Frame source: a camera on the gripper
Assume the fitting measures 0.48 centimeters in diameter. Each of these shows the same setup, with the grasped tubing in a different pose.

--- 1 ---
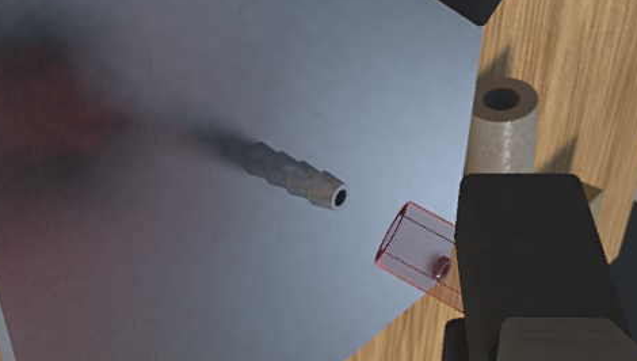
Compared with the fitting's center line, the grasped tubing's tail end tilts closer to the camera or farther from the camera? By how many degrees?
20 degrees farther

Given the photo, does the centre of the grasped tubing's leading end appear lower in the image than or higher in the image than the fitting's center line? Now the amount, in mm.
1 mm lower

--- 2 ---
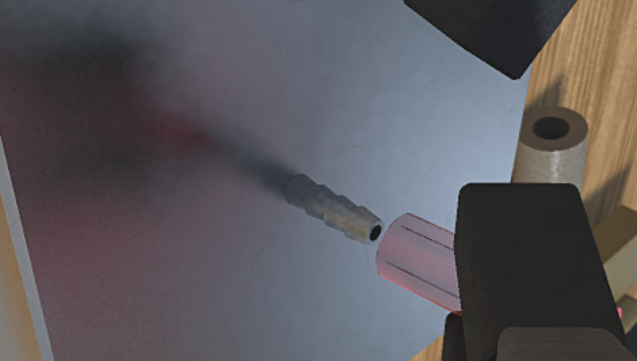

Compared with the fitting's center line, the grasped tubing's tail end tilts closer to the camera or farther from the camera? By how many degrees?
3 degrees farther

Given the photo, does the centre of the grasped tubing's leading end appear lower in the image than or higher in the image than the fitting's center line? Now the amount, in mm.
0 mm

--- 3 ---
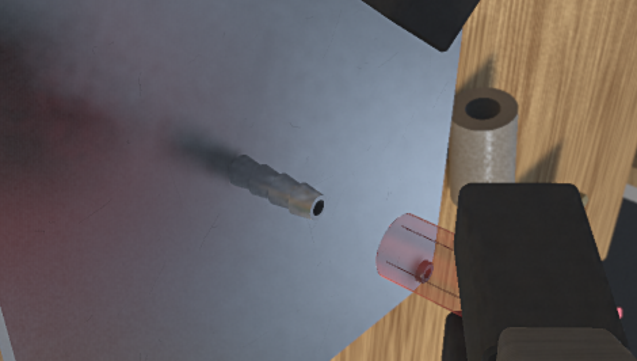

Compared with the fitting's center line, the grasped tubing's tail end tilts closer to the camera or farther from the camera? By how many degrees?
0 degrees

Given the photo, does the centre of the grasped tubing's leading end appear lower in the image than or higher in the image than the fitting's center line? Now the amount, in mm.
0 mm

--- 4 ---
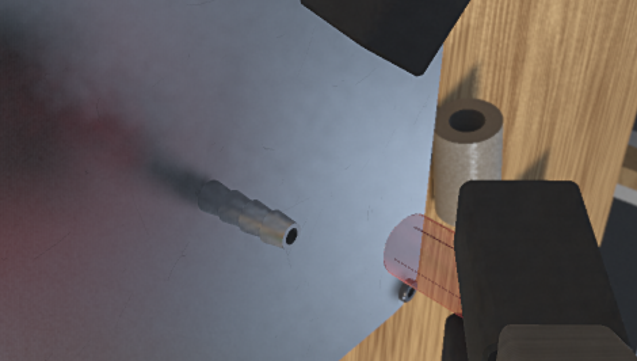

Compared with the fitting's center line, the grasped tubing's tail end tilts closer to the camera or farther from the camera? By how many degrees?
12 degrees closer

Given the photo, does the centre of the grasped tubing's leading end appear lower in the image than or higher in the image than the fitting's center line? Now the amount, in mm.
6 mm higher
